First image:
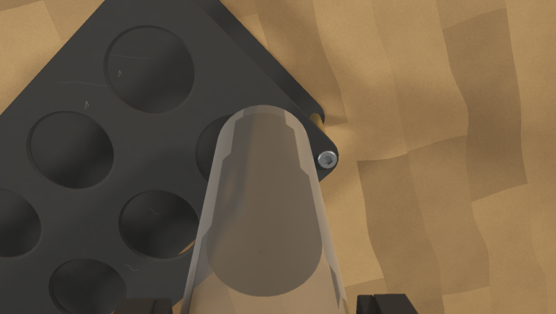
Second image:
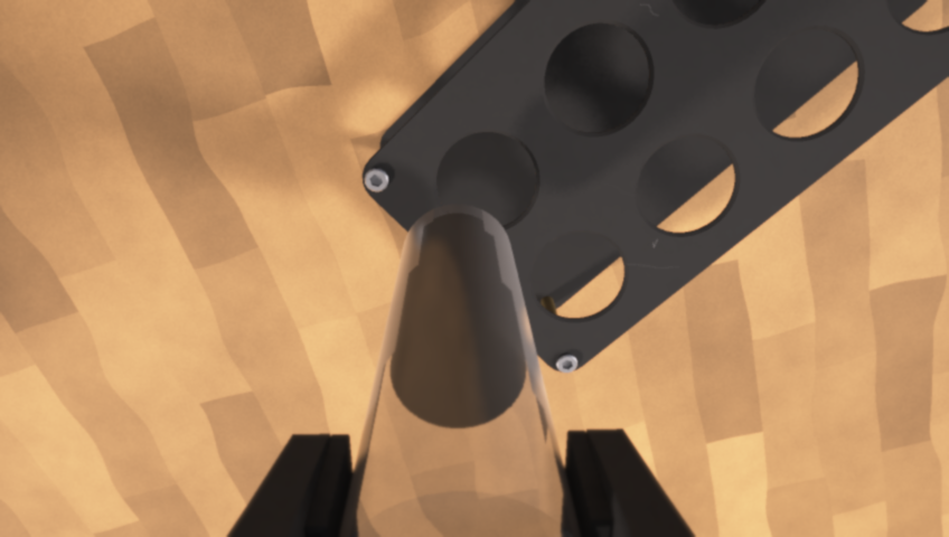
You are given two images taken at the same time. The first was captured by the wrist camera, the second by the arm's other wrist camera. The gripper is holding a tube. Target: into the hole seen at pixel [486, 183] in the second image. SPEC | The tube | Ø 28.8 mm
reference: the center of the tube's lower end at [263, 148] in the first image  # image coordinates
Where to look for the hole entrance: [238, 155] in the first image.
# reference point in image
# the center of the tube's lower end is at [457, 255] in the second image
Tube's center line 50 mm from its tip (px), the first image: [264, 228]
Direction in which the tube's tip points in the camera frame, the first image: [-0.03, -0.38, 0.93]
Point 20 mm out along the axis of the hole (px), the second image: [490, 201]
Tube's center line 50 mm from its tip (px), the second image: [458, 348]
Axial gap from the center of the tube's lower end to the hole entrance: 26.3 mm
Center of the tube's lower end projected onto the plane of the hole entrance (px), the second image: [456, 224]
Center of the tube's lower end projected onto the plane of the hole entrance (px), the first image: [263, 121]
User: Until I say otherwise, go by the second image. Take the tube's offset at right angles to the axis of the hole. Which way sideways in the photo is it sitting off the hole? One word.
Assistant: left
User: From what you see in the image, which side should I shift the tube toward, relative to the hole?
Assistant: The right
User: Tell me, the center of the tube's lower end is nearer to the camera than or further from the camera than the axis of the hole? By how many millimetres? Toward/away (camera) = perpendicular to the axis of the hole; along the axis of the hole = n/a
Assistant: Further, 12.0 mm
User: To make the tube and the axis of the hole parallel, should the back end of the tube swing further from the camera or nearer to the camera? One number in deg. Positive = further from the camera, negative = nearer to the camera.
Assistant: 0.0
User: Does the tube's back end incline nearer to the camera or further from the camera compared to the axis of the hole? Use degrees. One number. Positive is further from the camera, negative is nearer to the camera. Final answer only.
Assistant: 0.0
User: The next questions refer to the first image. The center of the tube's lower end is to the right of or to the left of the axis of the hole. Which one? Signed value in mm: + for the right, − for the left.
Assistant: 8.1
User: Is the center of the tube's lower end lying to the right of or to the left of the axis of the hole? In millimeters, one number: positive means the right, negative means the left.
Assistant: 8.1
